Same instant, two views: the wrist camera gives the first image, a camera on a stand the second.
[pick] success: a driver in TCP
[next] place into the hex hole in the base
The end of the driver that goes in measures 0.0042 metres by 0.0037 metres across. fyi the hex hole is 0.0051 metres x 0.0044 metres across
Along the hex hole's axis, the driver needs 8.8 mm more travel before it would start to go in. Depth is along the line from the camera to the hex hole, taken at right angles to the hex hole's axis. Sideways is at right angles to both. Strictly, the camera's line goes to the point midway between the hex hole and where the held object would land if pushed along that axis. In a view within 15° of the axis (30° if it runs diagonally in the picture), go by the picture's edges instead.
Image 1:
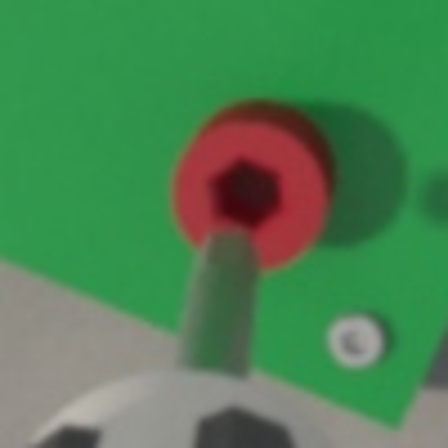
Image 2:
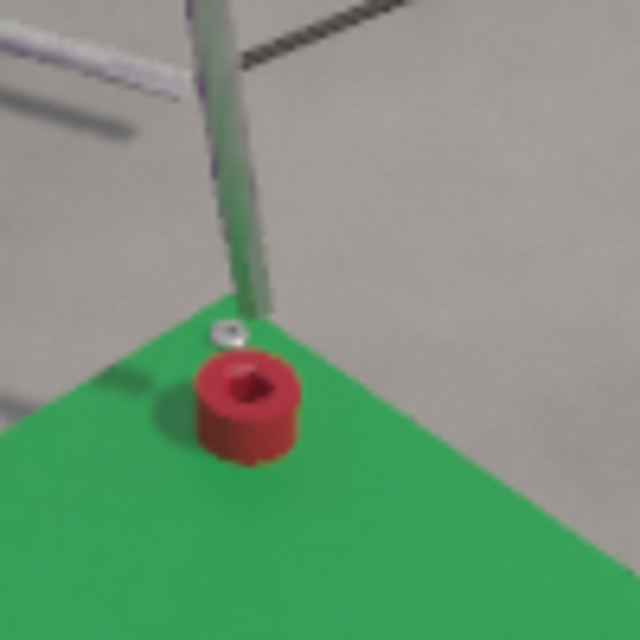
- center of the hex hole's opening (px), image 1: (248,197)
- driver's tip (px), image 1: (228,256)
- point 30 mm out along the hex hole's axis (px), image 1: (170,350)
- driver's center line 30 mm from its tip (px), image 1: (208,386)
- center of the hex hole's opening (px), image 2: (247,384)
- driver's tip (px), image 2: (255,308)
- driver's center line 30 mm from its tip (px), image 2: (218,72)
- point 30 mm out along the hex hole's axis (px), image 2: (255,146)
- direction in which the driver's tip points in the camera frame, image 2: [0.17, 0.86, 0.49]
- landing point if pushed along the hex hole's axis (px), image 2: (252,376)
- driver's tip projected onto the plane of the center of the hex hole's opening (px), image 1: (248,216)

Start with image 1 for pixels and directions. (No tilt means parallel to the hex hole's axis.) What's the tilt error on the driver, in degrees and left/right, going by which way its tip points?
4° left

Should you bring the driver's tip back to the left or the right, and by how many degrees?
The right, 4°

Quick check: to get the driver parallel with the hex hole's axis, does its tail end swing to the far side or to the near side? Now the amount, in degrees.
far side, 7°

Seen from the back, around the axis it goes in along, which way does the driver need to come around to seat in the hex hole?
Clockwise

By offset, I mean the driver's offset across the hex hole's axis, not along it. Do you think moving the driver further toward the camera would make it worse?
No

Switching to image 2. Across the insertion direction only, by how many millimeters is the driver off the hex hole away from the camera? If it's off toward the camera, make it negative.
+1.2 mm
